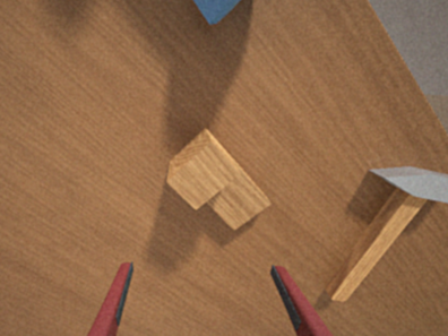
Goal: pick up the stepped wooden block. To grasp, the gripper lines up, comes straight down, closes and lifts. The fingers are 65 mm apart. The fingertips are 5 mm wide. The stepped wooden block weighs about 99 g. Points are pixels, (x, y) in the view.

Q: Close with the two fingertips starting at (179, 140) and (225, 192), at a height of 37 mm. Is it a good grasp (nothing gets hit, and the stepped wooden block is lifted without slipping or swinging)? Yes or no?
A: Yes
